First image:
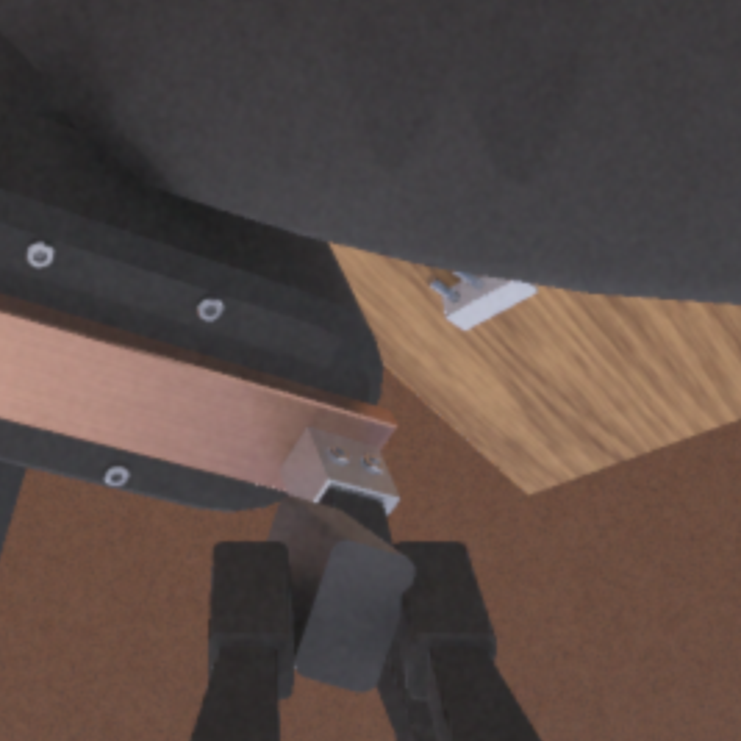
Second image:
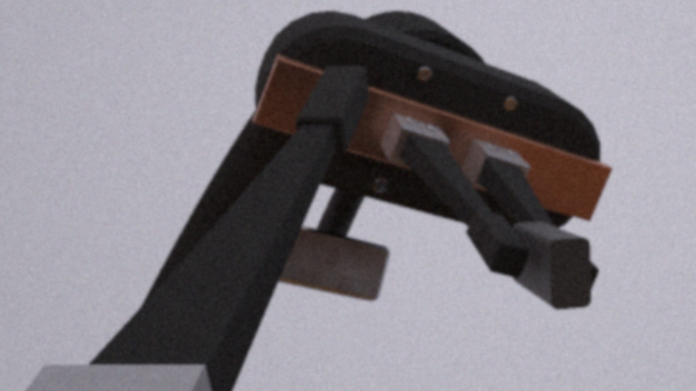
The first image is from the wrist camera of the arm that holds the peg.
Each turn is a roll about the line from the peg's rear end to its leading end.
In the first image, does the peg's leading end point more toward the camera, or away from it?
Away

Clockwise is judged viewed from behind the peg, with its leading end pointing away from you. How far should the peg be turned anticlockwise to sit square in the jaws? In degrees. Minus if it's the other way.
18

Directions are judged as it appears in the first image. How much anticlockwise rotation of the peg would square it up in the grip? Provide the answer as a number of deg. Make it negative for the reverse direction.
18

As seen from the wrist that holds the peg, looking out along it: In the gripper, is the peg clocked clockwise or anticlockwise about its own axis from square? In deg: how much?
Clockwise, 18 degrees

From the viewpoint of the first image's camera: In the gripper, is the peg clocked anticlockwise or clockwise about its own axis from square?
Clockwise
